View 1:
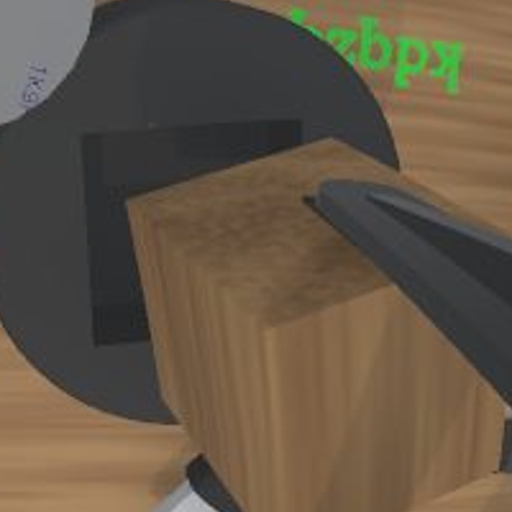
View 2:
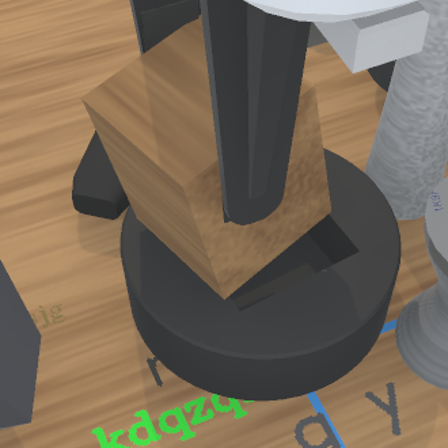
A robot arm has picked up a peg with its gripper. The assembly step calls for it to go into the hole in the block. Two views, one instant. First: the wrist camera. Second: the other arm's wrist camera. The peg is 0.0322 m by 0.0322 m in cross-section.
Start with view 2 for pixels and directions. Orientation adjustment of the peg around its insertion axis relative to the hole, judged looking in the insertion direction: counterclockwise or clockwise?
clockwise
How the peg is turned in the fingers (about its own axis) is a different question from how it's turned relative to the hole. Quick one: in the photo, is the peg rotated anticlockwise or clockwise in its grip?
It's rotated anticlockwise in its grip.
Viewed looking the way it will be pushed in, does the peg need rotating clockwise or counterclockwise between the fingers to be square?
clockwise
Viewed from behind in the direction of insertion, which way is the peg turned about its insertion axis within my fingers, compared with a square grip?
Anticlockwise
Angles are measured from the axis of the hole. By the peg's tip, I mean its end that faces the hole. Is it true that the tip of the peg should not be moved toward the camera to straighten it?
No
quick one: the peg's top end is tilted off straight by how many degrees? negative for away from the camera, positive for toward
+2°
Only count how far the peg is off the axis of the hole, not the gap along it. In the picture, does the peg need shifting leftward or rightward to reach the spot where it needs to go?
It needs shifting rightward.
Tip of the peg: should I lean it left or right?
Left.
